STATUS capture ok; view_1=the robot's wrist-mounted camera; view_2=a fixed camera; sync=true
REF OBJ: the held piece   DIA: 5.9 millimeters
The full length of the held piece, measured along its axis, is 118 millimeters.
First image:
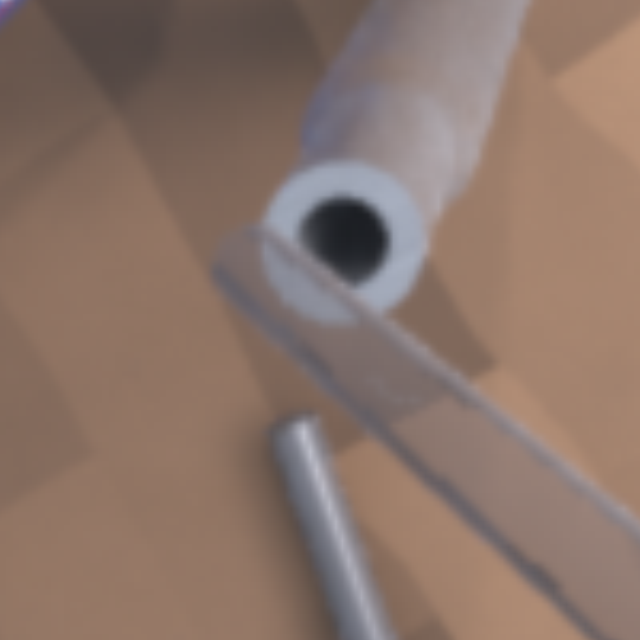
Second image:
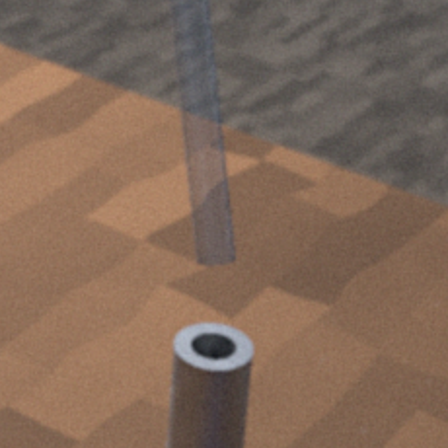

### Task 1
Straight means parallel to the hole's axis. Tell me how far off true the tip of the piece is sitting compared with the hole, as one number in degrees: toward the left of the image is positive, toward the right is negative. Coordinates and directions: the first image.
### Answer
21.6°
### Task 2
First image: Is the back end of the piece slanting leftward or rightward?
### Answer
It slants rightward.
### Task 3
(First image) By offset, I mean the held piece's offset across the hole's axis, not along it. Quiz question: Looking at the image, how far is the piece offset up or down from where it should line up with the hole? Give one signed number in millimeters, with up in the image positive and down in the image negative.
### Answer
+3.1 mm
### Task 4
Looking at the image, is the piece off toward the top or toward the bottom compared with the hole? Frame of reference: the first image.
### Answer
It's off toward the top of the image.
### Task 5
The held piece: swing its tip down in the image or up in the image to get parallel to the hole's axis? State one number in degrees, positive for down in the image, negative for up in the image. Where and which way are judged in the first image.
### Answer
-0.4
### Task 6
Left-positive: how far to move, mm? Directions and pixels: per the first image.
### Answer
-4.2 mm
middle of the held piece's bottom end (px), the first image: (252, 264)
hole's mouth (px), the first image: (342, 242)
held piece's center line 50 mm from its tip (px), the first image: (466, 450)
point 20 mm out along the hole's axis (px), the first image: (311, 309)
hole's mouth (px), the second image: (213, 346)
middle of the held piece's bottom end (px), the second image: (216, 260)
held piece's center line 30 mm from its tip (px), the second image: (195, 63)
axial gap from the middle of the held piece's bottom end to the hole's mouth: 19.3 mm
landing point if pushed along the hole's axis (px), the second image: (207, 365)
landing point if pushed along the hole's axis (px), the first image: (287, 203)
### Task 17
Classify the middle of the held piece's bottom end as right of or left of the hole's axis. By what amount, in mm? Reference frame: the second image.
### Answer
left, 0.7 mm
